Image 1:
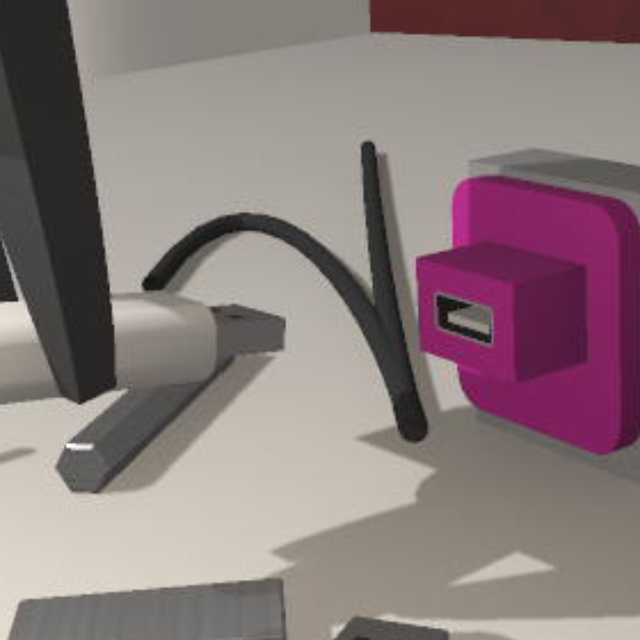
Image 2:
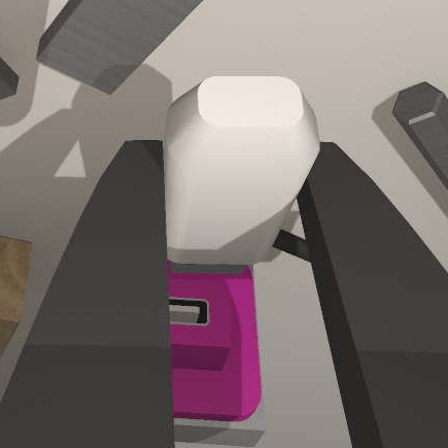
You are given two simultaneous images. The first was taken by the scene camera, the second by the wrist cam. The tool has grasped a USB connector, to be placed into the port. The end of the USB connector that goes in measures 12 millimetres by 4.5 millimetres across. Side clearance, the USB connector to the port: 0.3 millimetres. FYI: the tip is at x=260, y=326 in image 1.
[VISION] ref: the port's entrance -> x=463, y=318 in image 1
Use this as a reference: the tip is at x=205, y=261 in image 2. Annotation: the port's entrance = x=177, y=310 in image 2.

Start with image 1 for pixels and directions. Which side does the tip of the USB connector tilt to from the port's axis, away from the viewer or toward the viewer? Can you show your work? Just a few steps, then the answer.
If it were straight, the USB connector would be seen about 60° from end-on
It's seen about 56° from end-on
Its tail end leans 60 - 56 = 4° toward the viewer, so its tip points away from the viewer
=> Away
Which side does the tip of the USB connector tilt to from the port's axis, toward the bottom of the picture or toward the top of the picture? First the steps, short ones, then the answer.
Tip at x=260, y=326
30 mm back along its center line: x=57, y=346
If it were straight, that would be at x=55, y=377
The difference has a component of 29.5 px toward the top of the picture
At about 8.09 px/mm, that's 29.5 / 8.09 = 3.6 mm
Its tail end leans asin(3.6 / 30) = 7° that way, so its tip points toward the bottom of the picture
=> Down
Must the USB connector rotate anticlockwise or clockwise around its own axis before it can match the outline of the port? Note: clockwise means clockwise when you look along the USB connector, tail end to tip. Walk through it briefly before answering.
Across its tip, its midline runs from x=260, y=343 to x=261, y=310
Matched to the port, that would run from x=259, y=343 to x=261, y=310
So it's rolled about 2° anticlockwise
=> Clockwise
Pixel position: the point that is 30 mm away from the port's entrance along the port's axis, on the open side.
x=295, y=364
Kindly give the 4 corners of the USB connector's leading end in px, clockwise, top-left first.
x=236, y=303, x=286, y=317, x=285, y=351, x=235, y=335
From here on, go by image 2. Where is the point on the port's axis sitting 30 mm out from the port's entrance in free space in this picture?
x=192, y=241
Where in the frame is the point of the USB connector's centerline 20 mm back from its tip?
x=218, y=213
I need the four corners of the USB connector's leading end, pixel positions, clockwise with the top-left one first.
x=170, y=248, x=240, y=249, x=242, y=274, x=170, y=273
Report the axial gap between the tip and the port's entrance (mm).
34.0
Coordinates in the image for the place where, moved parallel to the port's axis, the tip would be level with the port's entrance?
x=185, y=337
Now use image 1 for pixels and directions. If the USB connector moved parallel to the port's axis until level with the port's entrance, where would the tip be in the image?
x=455, y=278
